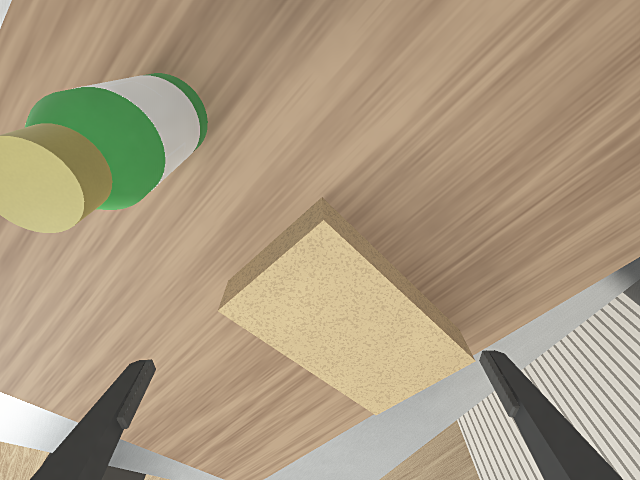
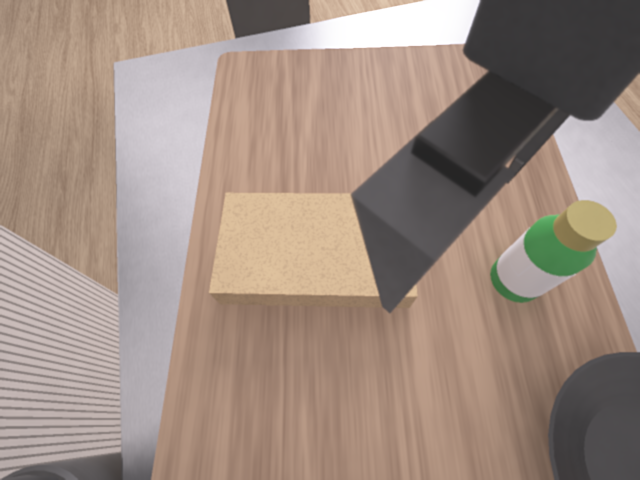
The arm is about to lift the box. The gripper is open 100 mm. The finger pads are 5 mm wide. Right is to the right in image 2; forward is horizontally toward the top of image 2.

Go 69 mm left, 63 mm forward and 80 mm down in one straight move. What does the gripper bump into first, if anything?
Nothing
